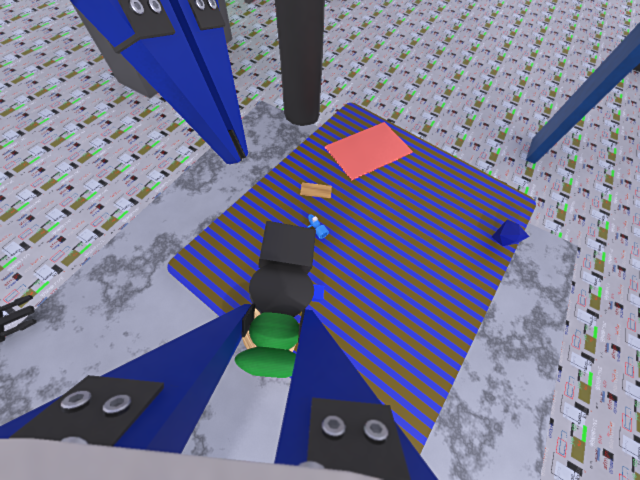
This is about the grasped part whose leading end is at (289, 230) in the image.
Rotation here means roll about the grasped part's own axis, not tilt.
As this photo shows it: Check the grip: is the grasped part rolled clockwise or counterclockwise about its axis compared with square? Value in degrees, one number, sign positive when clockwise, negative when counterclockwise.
12
